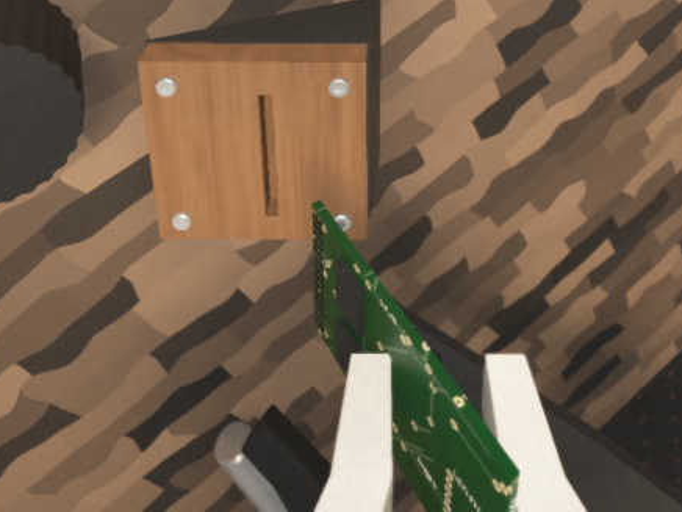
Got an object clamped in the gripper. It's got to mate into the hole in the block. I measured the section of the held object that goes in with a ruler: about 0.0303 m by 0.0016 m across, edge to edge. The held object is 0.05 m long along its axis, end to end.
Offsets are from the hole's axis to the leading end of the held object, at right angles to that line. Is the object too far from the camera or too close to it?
Too far from the camera, by 2.2 mm.

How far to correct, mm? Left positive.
12.9 mm

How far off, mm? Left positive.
-12.9 mm

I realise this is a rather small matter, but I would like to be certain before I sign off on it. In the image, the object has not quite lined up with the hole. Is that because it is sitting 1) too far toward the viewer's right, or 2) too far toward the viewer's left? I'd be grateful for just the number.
1

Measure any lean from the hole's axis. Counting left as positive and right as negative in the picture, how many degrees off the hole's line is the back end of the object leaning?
-33°
